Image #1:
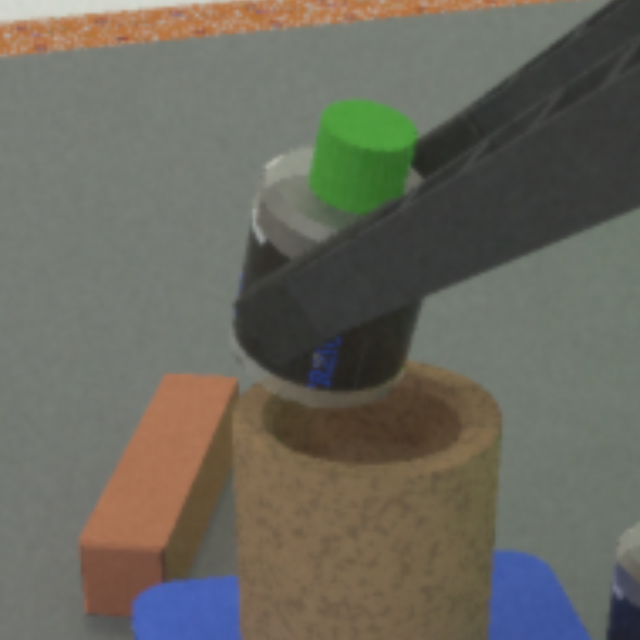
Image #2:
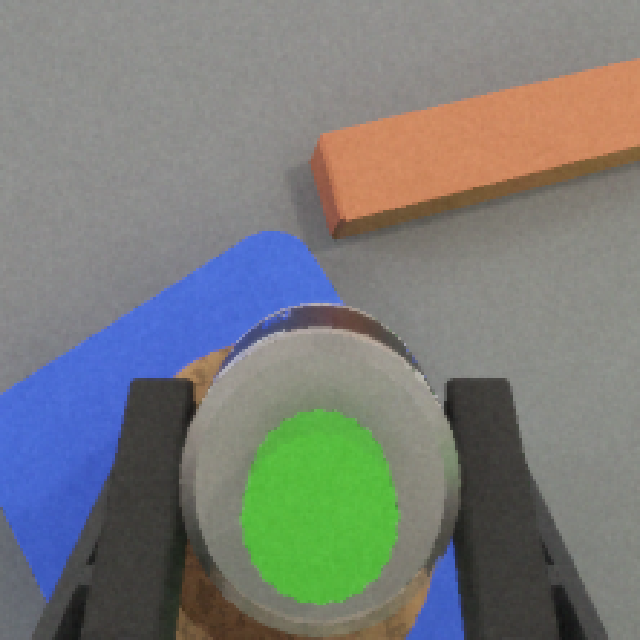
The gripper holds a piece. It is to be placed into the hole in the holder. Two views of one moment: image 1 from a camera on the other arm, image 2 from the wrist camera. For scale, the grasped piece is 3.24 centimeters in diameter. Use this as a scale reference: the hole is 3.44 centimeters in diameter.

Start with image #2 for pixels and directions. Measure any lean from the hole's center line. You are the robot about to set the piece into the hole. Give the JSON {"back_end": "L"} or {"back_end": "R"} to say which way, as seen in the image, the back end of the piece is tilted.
{"back_end": "L"}
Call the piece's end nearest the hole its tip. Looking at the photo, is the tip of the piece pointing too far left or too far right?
It's pointing too far right.
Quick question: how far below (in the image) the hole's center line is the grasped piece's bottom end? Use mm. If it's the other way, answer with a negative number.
-12.9
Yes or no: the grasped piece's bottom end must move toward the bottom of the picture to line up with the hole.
Yes
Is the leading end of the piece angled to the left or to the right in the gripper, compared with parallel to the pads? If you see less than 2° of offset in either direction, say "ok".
ok
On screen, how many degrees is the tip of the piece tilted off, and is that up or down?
15°, up
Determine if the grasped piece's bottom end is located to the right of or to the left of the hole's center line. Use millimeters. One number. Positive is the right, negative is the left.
+6.2
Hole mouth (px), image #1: (366,413)
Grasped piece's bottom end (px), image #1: (315,359)
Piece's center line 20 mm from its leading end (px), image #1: (336,269)
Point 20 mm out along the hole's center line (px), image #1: (368,310)
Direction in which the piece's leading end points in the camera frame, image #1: [-0.18, 0.71, 0.68]
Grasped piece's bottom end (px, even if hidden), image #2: (320,417)
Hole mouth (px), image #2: (273,515)
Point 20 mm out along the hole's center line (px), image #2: (284,518)
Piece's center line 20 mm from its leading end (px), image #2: (320,450)
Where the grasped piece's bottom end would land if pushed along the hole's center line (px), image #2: (315,419)
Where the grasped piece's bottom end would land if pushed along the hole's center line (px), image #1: (315,387)
